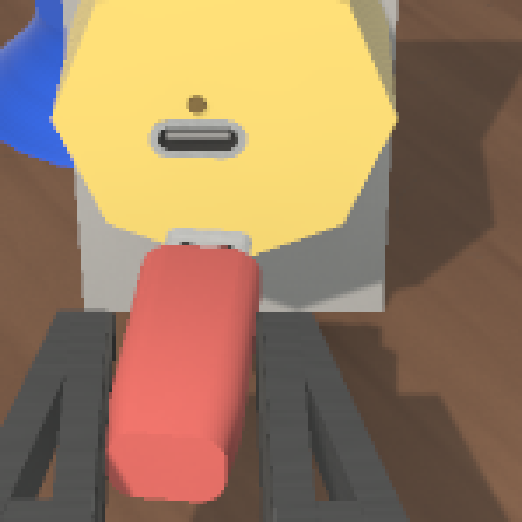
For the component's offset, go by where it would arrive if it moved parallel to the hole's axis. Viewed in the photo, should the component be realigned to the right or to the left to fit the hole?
Left

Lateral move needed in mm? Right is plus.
-1.9 mm

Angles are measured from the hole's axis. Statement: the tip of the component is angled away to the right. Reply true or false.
true

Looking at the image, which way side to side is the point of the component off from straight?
Right

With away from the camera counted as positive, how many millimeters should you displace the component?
1.5 mm
